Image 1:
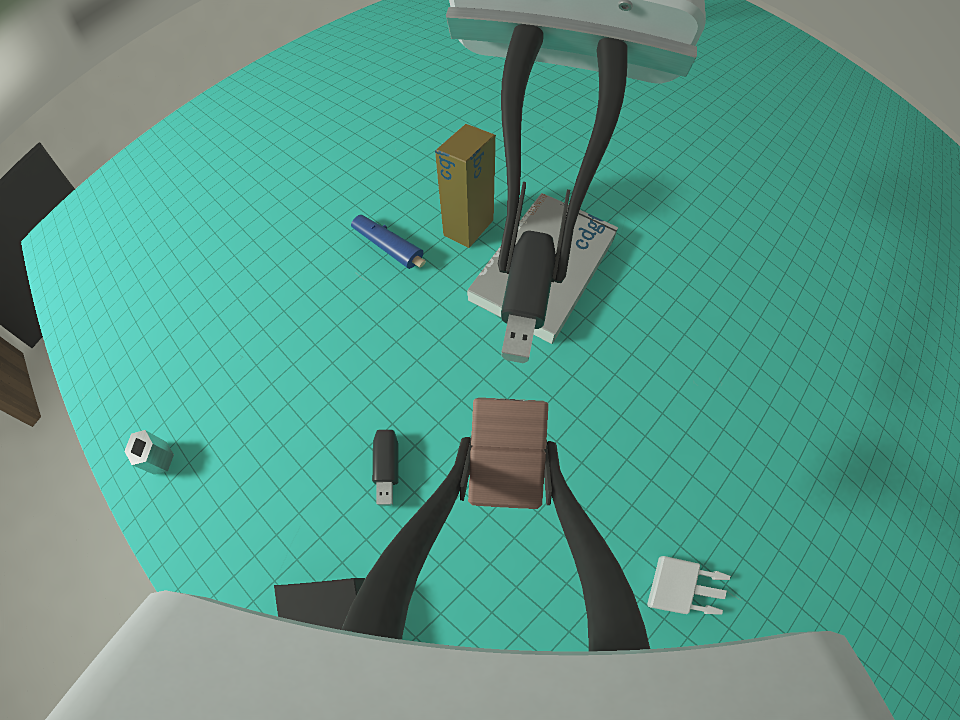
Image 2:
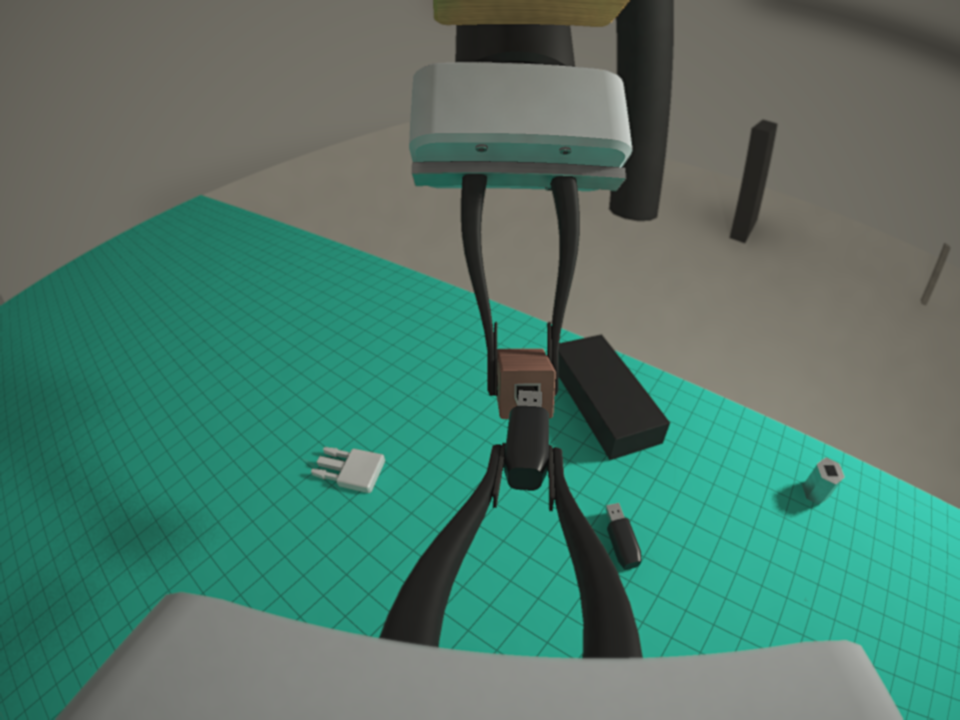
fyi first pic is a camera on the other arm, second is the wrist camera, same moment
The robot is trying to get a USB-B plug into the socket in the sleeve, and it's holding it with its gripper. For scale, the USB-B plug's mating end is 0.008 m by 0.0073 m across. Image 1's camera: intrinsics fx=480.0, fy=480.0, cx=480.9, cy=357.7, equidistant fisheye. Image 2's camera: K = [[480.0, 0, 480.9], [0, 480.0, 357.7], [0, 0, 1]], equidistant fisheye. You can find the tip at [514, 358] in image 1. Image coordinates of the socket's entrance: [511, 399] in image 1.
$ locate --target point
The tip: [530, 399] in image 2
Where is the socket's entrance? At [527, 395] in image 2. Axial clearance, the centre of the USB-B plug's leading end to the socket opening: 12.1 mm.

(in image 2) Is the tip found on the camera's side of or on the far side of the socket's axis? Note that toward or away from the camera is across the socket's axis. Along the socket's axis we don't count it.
Camera's side
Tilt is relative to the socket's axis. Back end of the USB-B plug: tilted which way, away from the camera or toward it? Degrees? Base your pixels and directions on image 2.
Away from the camera, 10°
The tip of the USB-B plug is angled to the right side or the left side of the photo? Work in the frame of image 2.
It is angled to the right side.
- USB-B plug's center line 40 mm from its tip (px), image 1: [537, 240]
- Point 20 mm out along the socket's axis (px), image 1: [514, 332]
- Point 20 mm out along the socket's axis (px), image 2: [533, 416]
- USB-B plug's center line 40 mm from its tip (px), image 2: [525, 478]
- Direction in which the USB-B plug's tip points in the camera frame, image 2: [0.12, -0.49, 0.86]
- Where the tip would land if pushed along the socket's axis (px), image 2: [526, 387]
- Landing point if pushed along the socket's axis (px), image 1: [512, 400]
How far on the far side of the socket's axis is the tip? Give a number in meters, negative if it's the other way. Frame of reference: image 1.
-0.0031
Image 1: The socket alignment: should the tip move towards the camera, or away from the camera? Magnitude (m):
Away, 0.0031 m
